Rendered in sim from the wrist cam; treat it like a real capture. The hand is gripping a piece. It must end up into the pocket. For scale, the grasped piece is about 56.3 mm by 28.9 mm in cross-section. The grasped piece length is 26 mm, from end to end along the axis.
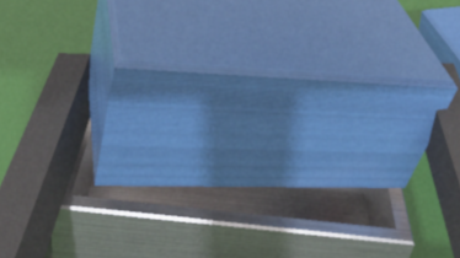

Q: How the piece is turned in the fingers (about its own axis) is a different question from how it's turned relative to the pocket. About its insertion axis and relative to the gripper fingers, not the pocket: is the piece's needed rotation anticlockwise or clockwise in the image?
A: clockwise
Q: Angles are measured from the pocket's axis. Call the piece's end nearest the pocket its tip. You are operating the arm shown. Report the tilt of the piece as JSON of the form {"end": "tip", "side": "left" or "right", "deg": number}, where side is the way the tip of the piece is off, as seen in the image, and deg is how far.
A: {"end": "tip", "side": "left", "deg": 6.7}
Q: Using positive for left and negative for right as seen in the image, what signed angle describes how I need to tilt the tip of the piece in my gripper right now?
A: -6.7°
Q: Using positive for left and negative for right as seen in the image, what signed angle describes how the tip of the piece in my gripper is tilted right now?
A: 6.7°
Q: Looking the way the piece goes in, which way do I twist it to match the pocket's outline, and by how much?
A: Clockwise, 14.1°
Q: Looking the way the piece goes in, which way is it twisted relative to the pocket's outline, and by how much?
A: Counterclockwise, 14.1°
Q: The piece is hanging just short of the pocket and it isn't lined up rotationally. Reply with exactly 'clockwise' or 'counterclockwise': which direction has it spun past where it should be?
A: counterclockwise
